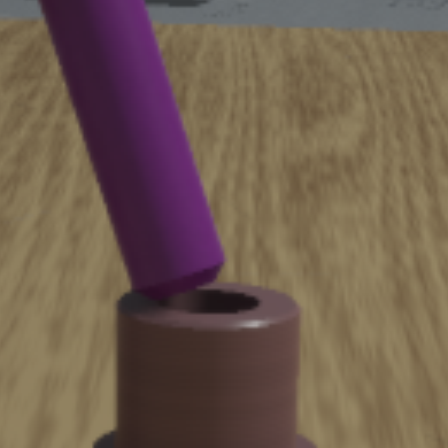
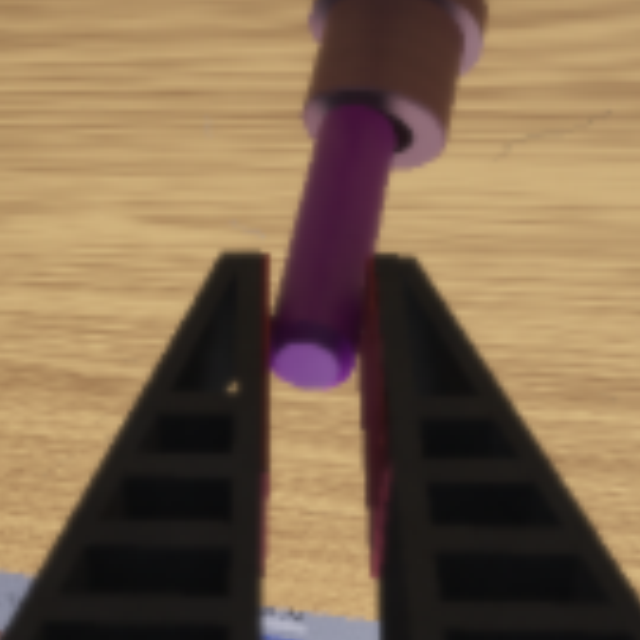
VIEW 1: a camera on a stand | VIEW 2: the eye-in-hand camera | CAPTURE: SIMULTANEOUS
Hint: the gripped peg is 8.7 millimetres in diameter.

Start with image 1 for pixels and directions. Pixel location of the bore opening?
(208, 301)
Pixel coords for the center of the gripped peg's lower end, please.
(184, 290)
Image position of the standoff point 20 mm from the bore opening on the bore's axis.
(212, 73)
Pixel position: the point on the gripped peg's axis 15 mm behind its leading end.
(131, 124)
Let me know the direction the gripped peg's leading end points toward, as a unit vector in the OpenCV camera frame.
[0.30, 0.93, 0.20]
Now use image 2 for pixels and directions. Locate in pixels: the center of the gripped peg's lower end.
(358, 129)
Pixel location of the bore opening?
(373, 131)
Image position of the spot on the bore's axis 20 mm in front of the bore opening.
(338, 288)
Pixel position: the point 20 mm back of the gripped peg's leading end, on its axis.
(333, 245)
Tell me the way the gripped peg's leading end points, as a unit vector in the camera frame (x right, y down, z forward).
[0.19, -0.58, 0.79]
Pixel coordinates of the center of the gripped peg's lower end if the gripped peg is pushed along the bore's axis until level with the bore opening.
(360, 120)
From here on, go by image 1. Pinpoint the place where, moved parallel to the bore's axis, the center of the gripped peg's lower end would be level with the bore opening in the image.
(183, 303)
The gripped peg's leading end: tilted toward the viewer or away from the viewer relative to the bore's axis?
Toward
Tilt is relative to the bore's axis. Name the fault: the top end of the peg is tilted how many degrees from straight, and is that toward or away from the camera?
9.2 degrees away from the camera
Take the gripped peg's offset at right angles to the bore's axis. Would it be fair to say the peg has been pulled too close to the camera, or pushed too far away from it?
pulled
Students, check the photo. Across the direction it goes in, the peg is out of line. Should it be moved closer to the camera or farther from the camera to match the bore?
Farther
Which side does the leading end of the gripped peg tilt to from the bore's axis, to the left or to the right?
Right
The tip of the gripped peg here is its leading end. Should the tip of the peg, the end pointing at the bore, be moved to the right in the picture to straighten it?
No
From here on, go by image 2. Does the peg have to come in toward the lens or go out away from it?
out
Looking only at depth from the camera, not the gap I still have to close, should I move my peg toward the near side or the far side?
Toward the far side.
